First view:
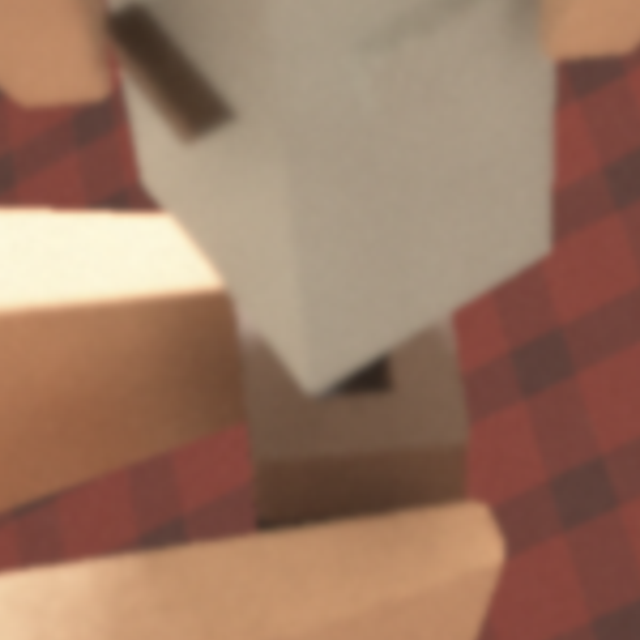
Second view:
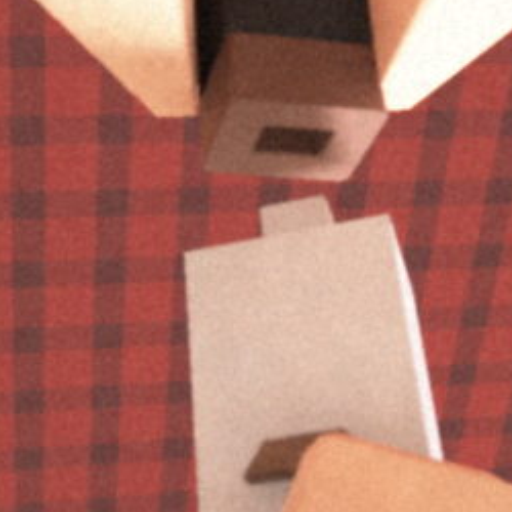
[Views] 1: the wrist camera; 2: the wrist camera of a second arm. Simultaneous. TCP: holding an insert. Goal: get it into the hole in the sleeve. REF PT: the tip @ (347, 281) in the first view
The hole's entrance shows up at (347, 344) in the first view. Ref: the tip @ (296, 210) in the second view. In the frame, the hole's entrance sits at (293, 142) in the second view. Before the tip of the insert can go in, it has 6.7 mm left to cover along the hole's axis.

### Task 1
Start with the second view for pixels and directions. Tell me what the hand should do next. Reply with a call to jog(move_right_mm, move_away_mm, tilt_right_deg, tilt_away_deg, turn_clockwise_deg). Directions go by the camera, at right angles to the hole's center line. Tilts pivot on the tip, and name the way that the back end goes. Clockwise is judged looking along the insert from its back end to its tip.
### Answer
jog(0.4, 0.1, -1, 2, 28)
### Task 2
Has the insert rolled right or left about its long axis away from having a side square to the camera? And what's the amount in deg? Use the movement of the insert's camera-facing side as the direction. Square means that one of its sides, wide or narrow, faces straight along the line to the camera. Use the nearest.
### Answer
Left, 8.4°
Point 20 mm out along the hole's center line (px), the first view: (341, 120)
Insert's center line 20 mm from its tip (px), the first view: (326, 40)
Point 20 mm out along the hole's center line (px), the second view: (317, 364)
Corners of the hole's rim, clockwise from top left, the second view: (265, 126), (334, 132), (319, 157), (252, 153)
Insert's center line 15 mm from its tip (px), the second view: (317, 383)
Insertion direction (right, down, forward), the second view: [-0.07, -0.83, 0.55]
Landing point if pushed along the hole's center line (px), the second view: (289, 142)
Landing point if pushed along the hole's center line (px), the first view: (348, 350)
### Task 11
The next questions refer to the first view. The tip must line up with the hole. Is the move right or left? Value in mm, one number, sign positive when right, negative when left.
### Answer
-0.1
